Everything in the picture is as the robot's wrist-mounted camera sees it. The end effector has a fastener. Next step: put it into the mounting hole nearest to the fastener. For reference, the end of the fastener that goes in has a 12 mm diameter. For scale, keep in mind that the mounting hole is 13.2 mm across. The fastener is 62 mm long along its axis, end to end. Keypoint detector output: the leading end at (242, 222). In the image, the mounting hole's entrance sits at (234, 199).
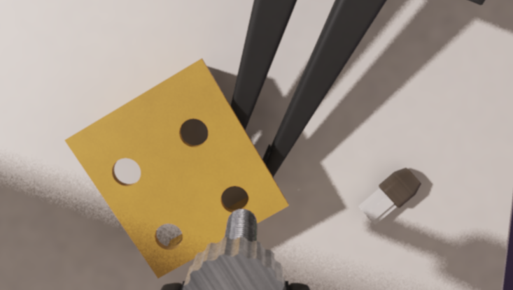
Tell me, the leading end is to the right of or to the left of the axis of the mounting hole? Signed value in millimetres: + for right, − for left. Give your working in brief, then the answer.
Leading end at (242, 222), mounting hole at (234, 199)
Gap along the axis ≈ 36.7 mm
Pushed straight in, it lands at (243, 196)
Its miss has a component of 8.5 px right
Scale that way ≈ 2.15 px/mm
Offset = 8.5 / 2.15 = 4.0 mm
Answer: +4.0
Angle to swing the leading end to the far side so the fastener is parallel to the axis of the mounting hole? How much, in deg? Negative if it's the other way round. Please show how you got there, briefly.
If it were straight, the fastener would be seen about 19° from end-on
It's seen about 21° from end-on
Its tail end leans 21 - 19 = 2° to the far side, so its leading end points to the near side
Answer: +2
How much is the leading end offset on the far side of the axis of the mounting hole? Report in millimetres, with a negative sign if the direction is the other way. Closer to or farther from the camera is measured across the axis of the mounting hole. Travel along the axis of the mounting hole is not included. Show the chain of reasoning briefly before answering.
Leading end at (242, 222), mounting hole at (234, 199)
Gap along the axis ≈ 36.7 mm
Pushed straight in, it lands at (243, 196)
Its miss has a component of 3.8 px to the near side
Scale that way ≈ 2.06 px/mm
Offset = 3.8 / 2.06 = 1.8 mm
Answer: -1.8
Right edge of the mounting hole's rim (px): (248, 200)
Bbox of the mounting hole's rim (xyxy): [220, 186, 248, 212]
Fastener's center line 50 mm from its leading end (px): (236, 282)
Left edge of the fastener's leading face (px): (227, 221)
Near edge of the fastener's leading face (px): (243, 208)
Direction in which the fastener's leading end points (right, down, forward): [0.00, -0.23, 0.97]
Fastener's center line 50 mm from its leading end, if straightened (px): (239, 278)
